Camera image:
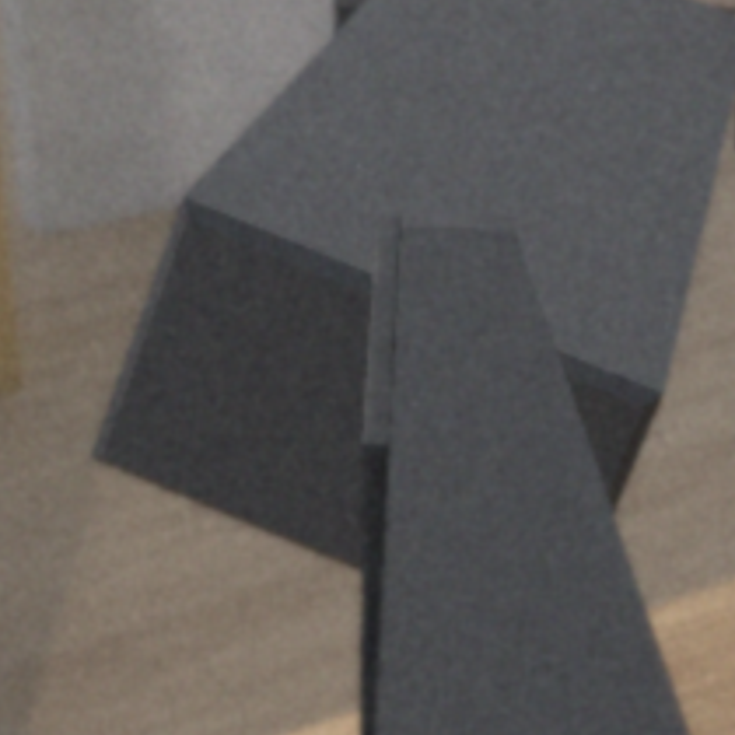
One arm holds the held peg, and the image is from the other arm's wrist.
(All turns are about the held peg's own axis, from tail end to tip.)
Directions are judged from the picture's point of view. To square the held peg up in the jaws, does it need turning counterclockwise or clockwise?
Counterclockwise

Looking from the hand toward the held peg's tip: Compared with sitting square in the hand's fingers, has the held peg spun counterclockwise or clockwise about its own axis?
Counterclockwise

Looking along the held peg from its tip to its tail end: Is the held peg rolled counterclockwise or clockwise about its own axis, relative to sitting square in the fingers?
Clockwise

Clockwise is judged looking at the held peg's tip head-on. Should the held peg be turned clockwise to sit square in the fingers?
No
